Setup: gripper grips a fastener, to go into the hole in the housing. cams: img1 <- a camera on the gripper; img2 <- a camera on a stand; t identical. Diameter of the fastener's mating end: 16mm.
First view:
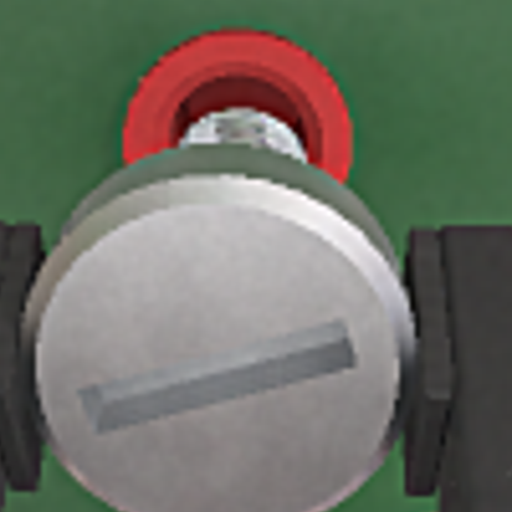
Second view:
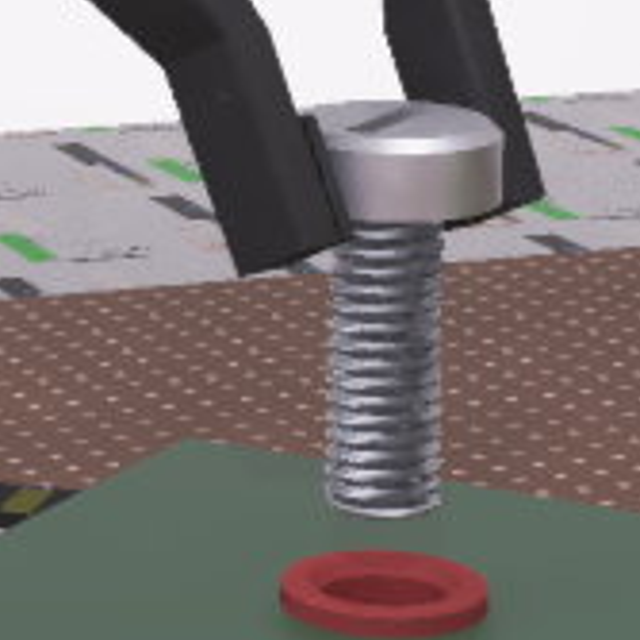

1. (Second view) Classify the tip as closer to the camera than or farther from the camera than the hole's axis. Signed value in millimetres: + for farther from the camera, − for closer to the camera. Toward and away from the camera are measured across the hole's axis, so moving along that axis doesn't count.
-0.6

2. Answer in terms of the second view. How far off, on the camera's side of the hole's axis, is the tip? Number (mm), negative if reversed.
0.6

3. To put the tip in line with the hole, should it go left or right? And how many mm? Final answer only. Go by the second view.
Right, 0.7 mm
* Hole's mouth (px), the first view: (236, 146)
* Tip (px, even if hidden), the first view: (241, 172)
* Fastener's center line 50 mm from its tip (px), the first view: (218, 356)
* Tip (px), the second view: (381, 503)
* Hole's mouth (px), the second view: (384, 581)
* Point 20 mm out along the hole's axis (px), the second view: (388, 440)
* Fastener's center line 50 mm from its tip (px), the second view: (389, 146)
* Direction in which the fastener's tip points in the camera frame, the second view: [0.00, 0.99, 0.16]
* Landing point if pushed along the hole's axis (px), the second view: (379, 582)
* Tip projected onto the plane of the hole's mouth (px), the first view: (244, 147)
